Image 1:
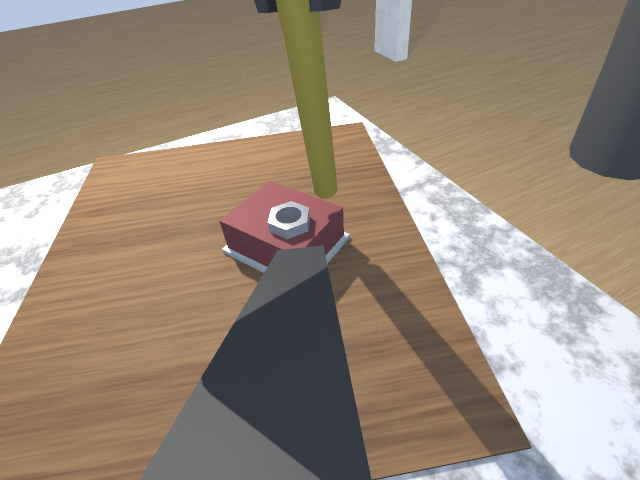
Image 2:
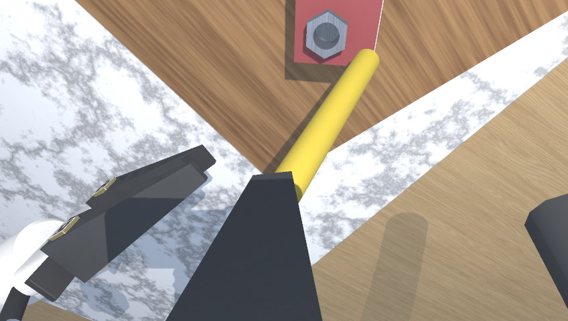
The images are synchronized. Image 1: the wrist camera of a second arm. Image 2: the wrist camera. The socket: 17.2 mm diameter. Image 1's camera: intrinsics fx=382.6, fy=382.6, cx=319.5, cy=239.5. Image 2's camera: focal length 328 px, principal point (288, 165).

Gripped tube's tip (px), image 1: (325, 188)
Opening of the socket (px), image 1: (288, 215)
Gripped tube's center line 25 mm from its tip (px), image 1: (322, 165)
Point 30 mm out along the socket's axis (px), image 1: (282, 176)
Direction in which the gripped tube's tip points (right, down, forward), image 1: [0.10, 0.45, 0.89]
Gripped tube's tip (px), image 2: (367, 60)
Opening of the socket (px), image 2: (326, 36)
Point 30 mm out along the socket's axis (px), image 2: (322, 52)
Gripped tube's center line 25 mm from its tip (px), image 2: (354, 80)
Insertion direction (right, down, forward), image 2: [0.16, -0.61, 0.77]
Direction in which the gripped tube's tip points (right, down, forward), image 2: [0.44, -0.67, 0.60]
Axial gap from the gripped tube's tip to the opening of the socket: 7.3 mm
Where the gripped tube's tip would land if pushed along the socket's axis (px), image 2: (366, 56)
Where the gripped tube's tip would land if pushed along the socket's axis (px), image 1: (326, 197)
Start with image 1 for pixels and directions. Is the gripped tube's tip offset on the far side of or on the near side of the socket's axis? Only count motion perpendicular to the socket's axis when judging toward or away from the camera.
Far side
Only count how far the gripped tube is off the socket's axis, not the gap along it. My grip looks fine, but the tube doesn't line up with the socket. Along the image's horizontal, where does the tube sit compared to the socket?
To the right of it.
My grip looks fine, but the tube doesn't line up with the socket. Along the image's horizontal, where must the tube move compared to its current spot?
To the left of it.
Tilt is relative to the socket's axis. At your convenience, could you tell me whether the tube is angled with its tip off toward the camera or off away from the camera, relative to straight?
Away
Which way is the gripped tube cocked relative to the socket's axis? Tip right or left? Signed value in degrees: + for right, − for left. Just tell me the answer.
4
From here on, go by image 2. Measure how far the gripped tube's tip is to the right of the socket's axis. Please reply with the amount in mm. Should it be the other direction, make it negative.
27.3
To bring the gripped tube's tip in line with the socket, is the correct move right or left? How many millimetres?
Left, 27.3 mm
